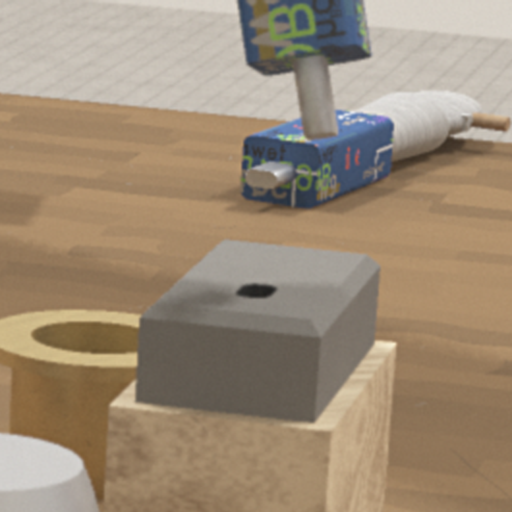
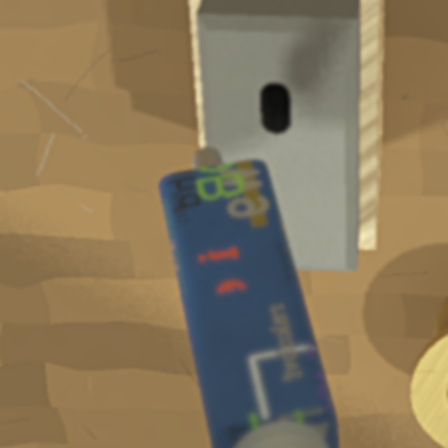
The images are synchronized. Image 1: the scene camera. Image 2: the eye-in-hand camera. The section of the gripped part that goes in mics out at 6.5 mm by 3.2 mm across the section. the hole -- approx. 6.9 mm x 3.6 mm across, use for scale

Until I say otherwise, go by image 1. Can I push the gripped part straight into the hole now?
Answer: No. Tilt the gripped part's rear end 13 deg right and 17 deg closer to the camera, pivoting on its leading end. Twist it 4 deg clockwise, as seen from its rear end. Move the gripped part 5.6 mm left and 2.2 mm farther from the camera. Then slide it straight in.
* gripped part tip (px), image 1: (321, 136)
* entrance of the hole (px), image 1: (256, 290)
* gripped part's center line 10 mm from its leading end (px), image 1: (307, 41)
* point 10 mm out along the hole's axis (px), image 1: (262, 198)
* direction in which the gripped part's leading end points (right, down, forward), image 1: [0.15, 0.99, 0.01]
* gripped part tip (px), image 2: (208, 167)
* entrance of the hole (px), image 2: (275, 108)
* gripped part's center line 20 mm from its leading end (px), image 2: (238, 296)
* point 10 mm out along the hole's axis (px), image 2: (267, 146)
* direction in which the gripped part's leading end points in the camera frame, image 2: [-0.26, -0.75, 0.61]
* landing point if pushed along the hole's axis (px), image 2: (226, 98)
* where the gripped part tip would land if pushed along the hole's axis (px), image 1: (309, 299)

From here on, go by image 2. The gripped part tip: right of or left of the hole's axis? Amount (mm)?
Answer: 6.0 mm left

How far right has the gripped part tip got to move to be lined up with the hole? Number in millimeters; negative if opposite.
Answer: 6.0
